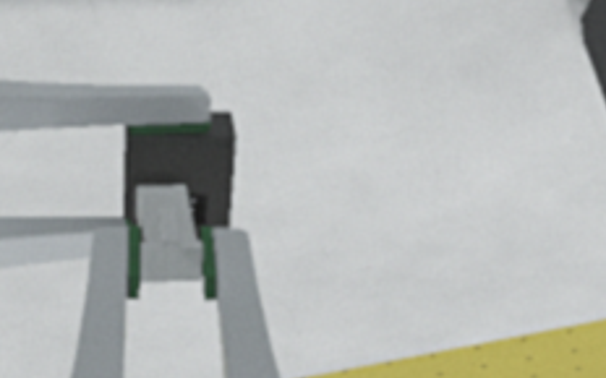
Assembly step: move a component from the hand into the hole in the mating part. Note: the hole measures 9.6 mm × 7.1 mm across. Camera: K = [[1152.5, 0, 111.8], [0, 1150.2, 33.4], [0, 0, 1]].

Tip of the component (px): [161, 200]
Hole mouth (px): [182, 209]
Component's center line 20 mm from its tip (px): [171, 261]
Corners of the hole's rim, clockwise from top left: [157, 193], [208, 194], [206, 225], [156, 224]
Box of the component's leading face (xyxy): [137, 184, 185, 215]
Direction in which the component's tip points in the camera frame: [-0.05, -0.40, 0.91]
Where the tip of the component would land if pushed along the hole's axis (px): [160, 196]
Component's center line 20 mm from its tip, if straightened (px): [165, 261]

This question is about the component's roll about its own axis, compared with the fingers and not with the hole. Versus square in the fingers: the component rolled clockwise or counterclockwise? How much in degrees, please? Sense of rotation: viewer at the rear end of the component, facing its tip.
0°

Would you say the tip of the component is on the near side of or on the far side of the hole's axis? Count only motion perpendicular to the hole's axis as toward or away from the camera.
Near side

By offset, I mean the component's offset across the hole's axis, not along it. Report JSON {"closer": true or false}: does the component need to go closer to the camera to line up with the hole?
{"closer": false}

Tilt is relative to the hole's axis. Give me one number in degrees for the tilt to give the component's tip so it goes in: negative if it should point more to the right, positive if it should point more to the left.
-3°

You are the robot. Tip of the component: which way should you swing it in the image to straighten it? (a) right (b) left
a

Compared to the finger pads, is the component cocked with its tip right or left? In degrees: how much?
Left, 4°
